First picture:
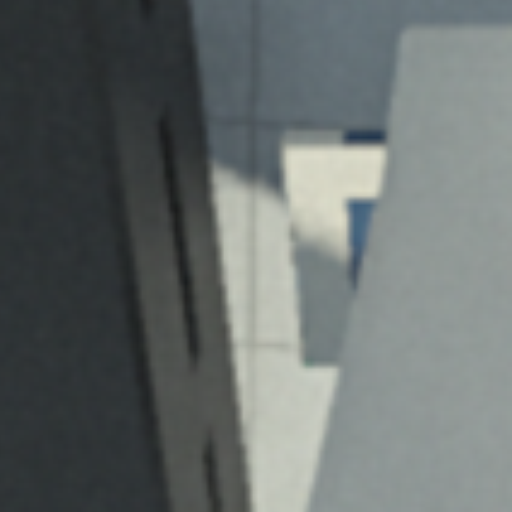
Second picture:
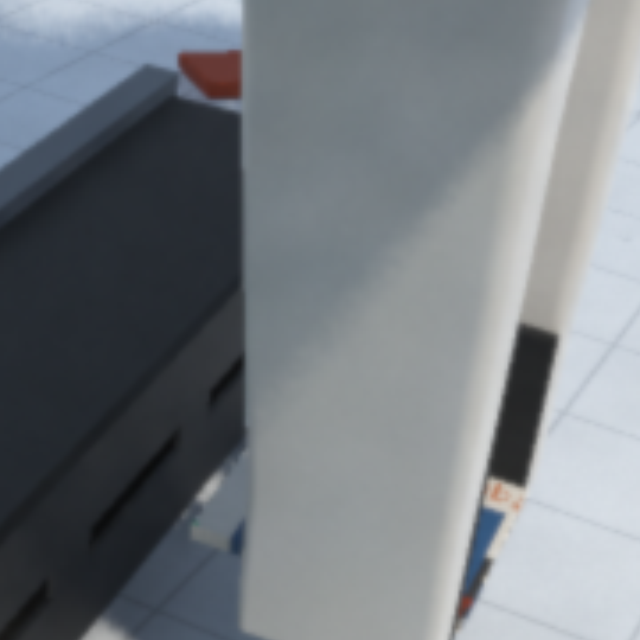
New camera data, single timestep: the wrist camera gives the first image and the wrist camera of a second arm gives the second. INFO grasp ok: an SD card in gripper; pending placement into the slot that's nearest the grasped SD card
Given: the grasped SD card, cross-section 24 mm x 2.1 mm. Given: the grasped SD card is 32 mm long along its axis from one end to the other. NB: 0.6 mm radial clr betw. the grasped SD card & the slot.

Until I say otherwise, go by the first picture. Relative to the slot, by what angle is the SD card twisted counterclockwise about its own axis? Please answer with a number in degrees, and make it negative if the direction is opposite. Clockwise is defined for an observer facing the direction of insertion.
7
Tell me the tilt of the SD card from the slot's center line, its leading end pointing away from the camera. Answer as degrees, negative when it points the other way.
-1
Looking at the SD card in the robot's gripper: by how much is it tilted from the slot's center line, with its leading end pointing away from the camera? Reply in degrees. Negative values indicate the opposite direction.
-1
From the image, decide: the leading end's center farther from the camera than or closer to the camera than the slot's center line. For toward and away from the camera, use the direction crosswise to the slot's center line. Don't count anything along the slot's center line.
Closer
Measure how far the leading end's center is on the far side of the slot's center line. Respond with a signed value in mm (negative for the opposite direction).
-5.3
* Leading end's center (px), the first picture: (294, 254)
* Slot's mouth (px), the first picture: (181, 242)
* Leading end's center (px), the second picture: (233, 470)
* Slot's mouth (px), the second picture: (137, 487)
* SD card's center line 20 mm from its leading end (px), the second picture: (395, 525)
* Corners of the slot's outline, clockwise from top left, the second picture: (180, 427), (178, 449), (90, 552), (92, 528)
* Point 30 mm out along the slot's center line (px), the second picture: (378, 564)
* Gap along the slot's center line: 10.8 mm
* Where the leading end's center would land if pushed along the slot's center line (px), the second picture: (148, 443)
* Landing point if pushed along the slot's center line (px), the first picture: (166, 256)
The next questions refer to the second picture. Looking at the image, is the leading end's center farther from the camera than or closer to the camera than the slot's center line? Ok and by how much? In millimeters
1.2 mm closer
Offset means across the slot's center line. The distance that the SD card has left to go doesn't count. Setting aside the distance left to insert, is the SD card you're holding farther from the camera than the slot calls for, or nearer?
Nearer
